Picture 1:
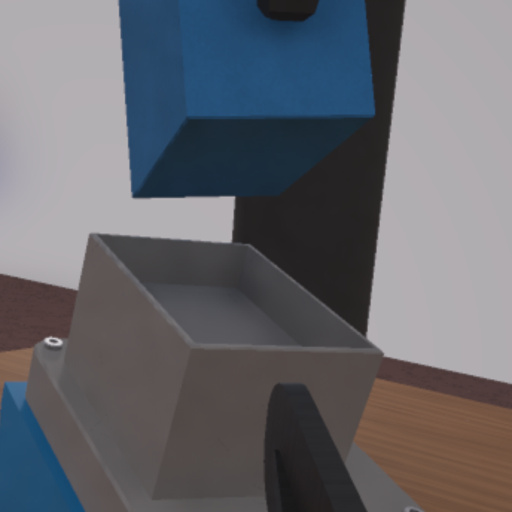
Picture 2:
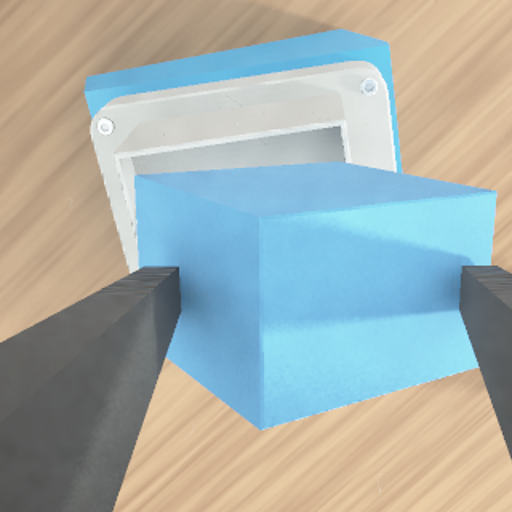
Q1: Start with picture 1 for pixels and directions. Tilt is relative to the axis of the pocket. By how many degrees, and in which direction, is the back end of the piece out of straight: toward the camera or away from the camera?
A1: 30°, away from the camera

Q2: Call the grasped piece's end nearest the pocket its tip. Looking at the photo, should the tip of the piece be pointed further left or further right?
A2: It should be pointed further left.

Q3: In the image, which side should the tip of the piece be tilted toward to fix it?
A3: Left

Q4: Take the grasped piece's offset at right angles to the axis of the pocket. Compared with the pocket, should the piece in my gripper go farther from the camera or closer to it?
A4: It should go closer to the camera.

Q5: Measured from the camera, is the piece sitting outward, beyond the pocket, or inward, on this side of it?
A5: Outward

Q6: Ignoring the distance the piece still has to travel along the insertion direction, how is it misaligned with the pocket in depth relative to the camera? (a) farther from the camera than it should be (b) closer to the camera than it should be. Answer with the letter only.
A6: a

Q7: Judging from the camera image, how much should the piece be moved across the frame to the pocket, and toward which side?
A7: 4 mm toward the right

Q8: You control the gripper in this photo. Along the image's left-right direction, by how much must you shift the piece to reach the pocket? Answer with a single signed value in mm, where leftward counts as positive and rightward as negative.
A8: -4 mm
